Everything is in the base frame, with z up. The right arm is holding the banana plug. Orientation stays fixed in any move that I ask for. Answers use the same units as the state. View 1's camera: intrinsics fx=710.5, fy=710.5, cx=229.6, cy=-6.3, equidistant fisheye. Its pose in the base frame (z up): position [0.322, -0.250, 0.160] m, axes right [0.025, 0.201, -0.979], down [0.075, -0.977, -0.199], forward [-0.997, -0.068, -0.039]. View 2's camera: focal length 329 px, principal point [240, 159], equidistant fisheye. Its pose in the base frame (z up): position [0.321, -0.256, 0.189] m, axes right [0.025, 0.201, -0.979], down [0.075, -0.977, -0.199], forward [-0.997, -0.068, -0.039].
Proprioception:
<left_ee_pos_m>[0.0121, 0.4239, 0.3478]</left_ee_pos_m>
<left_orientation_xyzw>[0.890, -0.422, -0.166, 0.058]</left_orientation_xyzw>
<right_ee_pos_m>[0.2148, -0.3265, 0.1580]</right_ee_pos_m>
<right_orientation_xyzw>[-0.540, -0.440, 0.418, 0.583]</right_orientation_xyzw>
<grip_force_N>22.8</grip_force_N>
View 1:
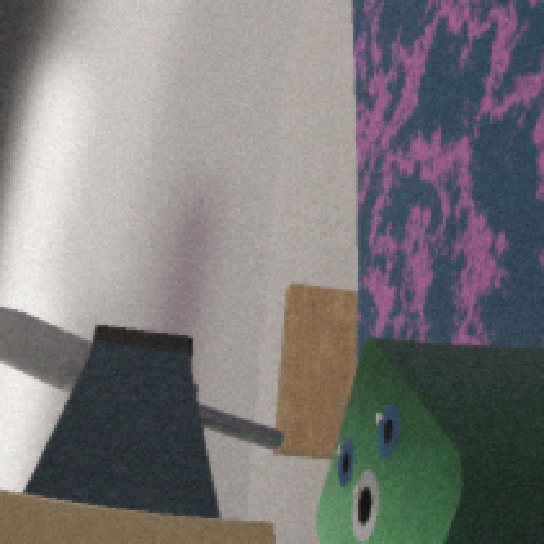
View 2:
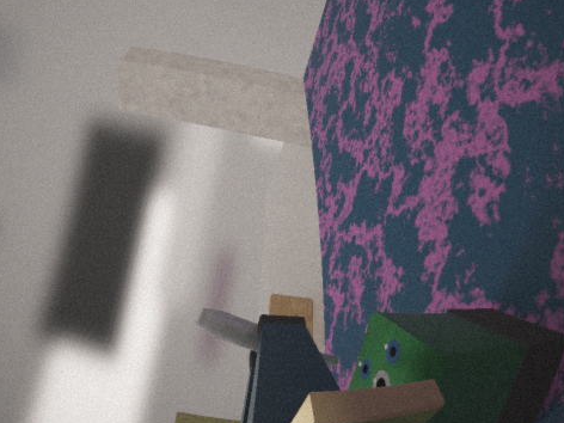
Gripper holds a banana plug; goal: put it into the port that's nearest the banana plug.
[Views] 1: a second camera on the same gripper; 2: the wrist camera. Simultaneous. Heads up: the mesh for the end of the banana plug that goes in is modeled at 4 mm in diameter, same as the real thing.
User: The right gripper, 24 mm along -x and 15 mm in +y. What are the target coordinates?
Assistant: [0.1908, -0.3115, 0.1580]

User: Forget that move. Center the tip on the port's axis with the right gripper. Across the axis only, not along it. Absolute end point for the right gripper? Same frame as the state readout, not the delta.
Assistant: [0.2182, -0.3276, 0.1580]
